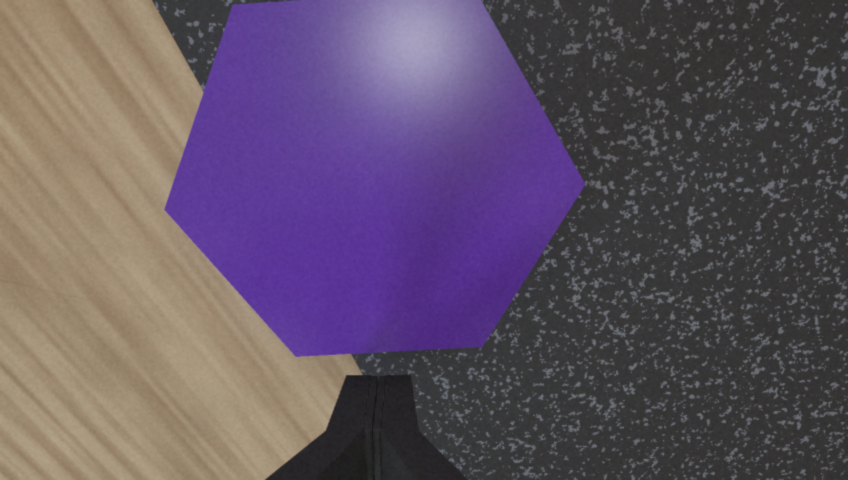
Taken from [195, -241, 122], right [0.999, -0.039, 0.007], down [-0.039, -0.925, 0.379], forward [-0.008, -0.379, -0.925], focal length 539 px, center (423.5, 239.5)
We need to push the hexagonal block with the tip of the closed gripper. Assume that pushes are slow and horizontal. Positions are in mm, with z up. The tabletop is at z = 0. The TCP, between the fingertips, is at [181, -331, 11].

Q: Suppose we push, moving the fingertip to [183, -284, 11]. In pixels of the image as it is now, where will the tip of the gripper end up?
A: [375, 230]

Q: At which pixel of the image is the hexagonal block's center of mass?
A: [376, 184]

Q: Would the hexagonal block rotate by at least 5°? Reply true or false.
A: false
